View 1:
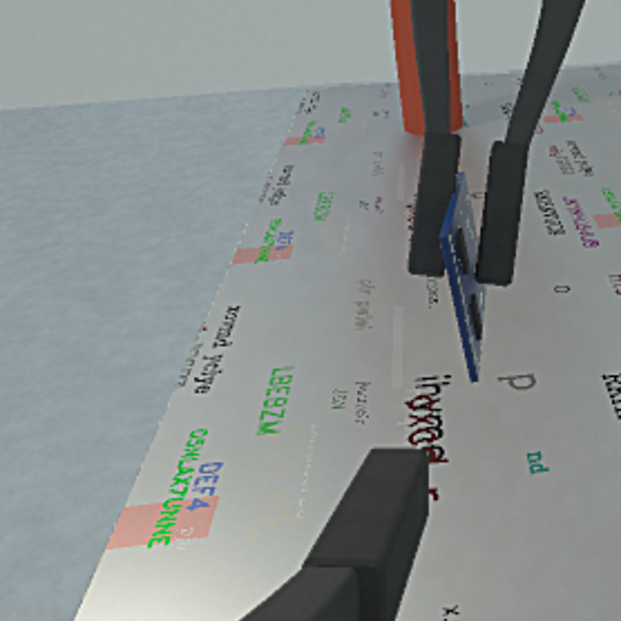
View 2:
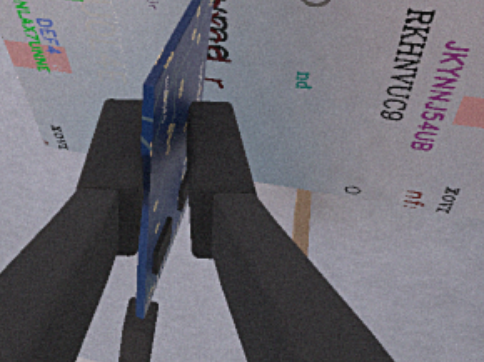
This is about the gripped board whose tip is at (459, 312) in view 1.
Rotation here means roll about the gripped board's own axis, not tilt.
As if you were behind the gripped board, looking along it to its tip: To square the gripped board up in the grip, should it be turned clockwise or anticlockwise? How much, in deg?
Anticlockwise, 19°
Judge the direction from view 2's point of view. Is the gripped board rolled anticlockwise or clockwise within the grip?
Clockwise
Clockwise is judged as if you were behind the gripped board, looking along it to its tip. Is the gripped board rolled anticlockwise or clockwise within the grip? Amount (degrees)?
Clockwise, 19°
